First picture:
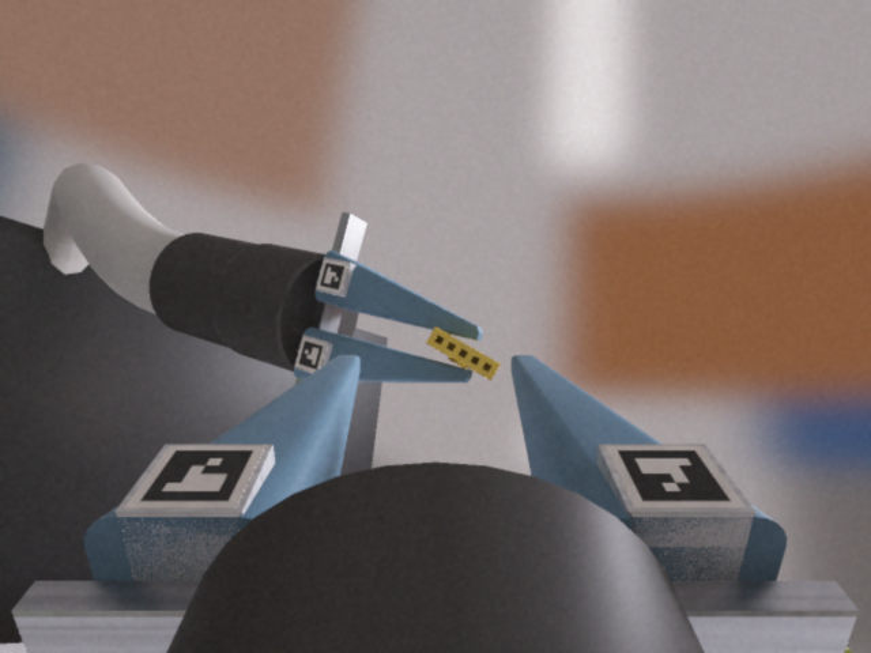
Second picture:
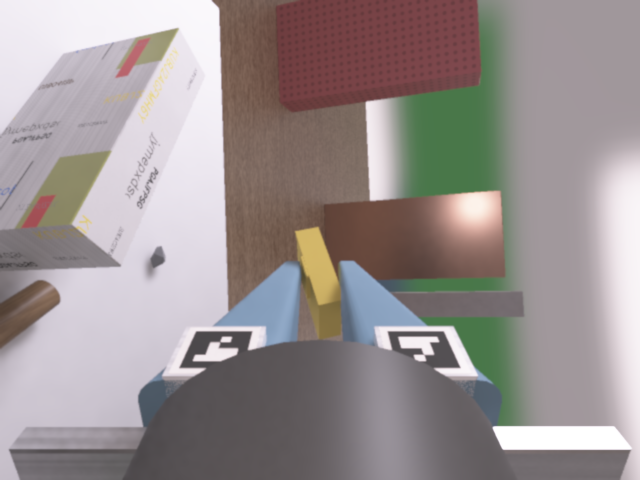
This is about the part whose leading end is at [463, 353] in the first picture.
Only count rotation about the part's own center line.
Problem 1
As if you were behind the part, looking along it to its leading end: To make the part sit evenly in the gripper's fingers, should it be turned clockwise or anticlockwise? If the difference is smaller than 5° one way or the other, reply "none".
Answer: clockwise
